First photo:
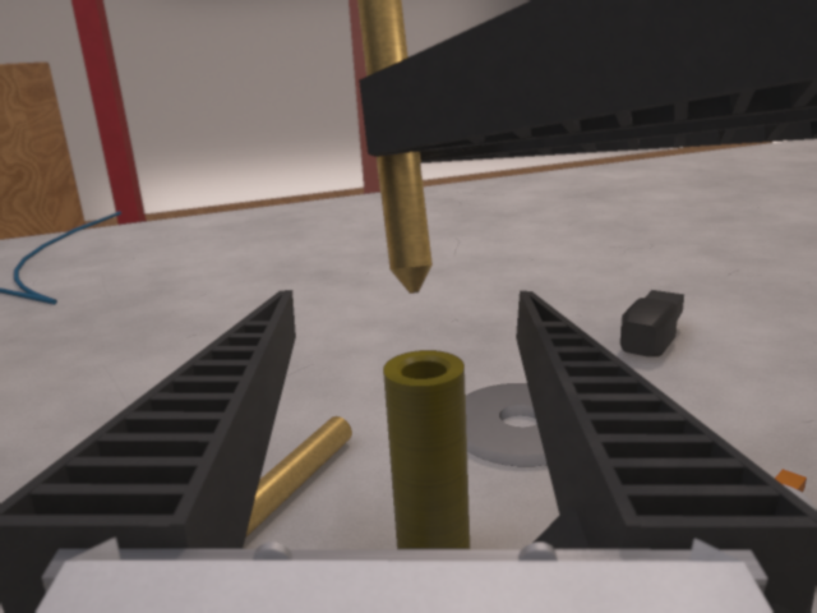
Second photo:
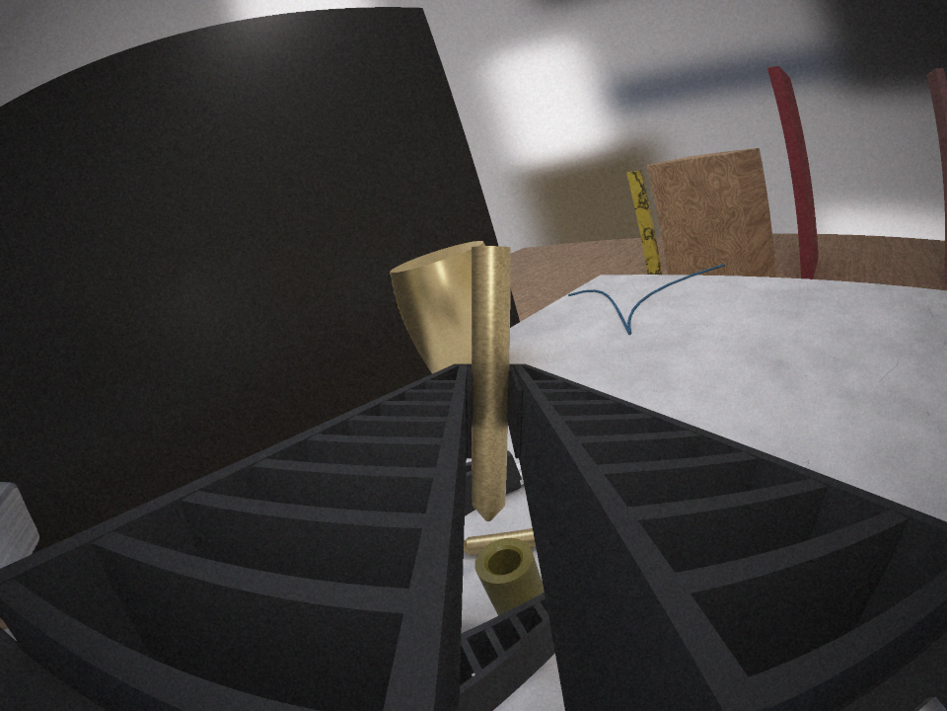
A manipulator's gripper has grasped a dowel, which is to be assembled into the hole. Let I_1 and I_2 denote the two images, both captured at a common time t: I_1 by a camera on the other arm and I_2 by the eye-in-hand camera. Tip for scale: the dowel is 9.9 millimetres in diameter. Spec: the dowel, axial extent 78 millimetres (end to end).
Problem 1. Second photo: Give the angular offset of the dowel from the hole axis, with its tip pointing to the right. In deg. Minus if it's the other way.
-18
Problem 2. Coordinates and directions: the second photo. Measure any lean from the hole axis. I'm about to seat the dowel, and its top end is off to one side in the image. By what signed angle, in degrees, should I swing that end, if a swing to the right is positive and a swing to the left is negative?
-18°
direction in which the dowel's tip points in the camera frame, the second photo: [0.00, 0.98, 0.20]
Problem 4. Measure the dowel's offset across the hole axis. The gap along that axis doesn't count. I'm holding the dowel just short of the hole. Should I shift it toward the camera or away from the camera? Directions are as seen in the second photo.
I should shift it toward the camera.
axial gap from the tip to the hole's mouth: 18.5 mm
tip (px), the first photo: (414, 293)
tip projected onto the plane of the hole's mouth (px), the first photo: (418, 366)
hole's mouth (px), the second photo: (503, 559)
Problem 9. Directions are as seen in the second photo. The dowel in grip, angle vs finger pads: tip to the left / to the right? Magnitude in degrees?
0°
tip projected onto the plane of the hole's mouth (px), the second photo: (503, 556)
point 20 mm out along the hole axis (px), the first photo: (419, 287)
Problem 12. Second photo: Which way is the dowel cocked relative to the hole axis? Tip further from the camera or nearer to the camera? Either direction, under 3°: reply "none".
nearer
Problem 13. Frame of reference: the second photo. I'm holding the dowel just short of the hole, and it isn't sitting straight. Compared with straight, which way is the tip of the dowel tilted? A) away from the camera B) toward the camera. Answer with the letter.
B
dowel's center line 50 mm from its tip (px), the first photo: (388, 74)
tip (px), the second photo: (488, 519)
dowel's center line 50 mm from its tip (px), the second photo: (490, 356)
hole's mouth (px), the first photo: (423, 366)
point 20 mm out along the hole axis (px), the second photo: (487, 519)
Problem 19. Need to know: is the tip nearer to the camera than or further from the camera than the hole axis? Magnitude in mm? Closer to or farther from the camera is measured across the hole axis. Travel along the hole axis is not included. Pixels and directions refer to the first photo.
further, 0.5 mm
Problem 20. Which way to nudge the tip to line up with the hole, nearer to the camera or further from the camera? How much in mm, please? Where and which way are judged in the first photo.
nearer, 0.5 mm
